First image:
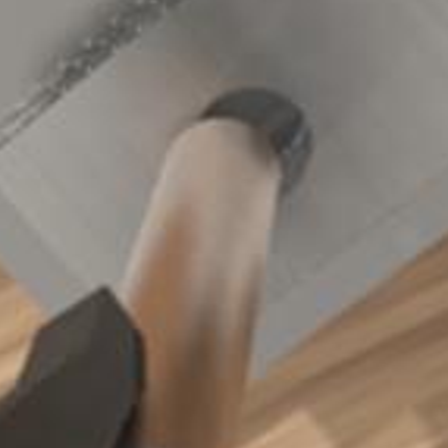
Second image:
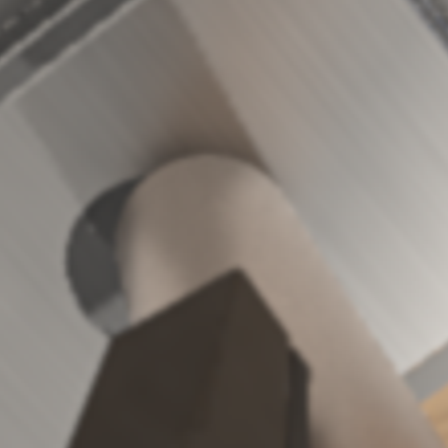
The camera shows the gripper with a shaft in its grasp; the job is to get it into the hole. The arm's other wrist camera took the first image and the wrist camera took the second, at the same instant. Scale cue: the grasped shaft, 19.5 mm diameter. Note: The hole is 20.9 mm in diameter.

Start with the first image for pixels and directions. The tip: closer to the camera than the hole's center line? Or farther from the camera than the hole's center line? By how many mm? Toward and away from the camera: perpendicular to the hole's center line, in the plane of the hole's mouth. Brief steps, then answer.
The first image: tip at [223, 168], hole at [252, 146]
The second image: tip at [205, 239], hole at [159, 264]
Let g be the gap along the axis, d the offset away from the first image's camera, and s the offset to the right in the first image
s ≈ -5.0 mm
In the first image it looks 3.4 mm out along the axis: 0.25 g + 0.97 d + 0.04 s = 3.4
In the second image it looks -2.9 mm out along the axis: 0.37 g - 0.93 d + 0.06 s = -2.9
Solving: g = 1.4 mm, d = 3.4 mm
=> farther, 3.4 mm
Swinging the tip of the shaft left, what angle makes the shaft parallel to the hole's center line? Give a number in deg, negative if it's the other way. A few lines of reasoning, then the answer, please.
Tip at [223, 168]
50 mm back along its center line: [189, 303]
If it were straight, that would be at [221, 264]
The difference has a component of 32.9 px left
At about 7.19 px/mm, that's 32.9 / 7.19 = 4.6 mm
Its rear end leans asin(4.6 / 50) = 5° that way, so its tip points right
=> 5
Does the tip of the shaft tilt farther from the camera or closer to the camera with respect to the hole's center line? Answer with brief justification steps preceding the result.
Tip at [223, 168]
50 mm back along its center line: [189, 303]
If it were straight, that would be at [221, 264]
The difference has a component of 40.1 px farther from the camera
At about 6.75 px/mm, that's 40.1 / 6.75 = 5.9 mm
Its rear end leans asin(5.9 / 50) = 7° that way, so its tip points closer to the camera
=> closer
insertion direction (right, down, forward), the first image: [0.04, -0.30, 0.95]
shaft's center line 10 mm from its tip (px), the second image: [214, 262]
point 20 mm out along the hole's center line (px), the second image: [156, 338]
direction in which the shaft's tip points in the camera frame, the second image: [-0.16, -0.09, 0.98]
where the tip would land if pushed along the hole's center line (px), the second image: [205, 235]
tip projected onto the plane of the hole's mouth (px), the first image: [223, 165]
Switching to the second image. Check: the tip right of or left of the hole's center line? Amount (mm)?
right, 4.9 mm
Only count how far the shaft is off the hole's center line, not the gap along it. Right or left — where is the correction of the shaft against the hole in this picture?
Left
